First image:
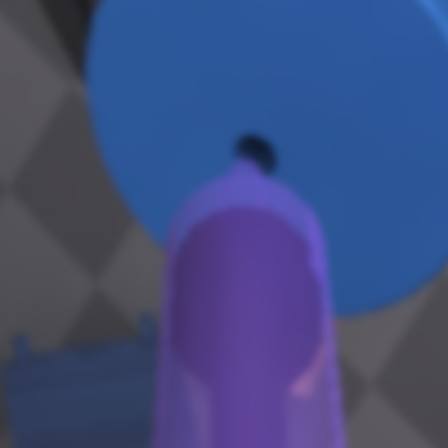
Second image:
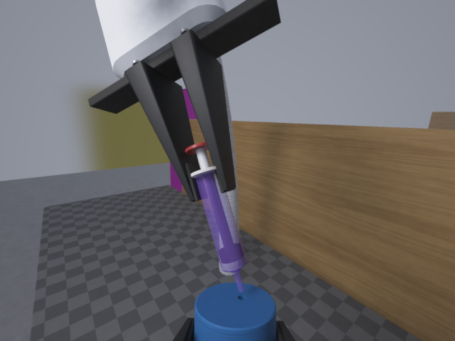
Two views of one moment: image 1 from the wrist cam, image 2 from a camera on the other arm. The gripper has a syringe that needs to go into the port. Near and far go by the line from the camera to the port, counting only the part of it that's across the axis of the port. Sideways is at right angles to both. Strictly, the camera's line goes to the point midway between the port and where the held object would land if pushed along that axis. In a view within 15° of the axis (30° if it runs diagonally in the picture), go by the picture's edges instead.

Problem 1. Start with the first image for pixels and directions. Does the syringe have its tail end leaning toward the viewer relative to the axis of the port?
yes

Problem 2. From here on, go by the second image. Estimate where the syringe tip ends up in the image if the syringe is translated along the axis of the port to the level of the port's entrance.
(242, 297)

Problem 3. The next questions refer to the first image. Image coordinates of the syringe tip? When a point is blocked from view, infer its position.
(244, 176)

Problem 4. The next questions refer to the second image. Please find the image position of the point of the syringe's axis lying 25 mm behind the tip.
(228, 244)

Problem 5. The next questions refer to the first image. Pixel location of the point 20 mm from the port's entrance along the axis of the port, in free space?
(191, 277)

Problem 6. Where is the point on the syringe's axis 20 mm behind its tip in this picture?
(246, 297)

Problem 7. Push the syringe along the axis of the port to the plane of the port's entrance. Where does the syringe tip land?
(255, 155)

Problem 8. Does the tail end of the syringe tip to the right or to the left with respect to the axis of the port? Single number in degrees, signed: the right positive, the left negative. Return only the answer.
14

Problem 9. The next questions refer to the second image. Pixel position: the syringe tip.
(242, 290)

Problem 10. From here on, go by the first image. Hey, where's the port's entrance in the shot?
(255, 156)

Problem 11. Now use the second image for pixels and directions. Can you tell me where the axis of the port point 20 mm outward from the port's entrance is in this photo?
(242, 259)

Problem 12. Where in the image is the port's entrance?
(242, 297)
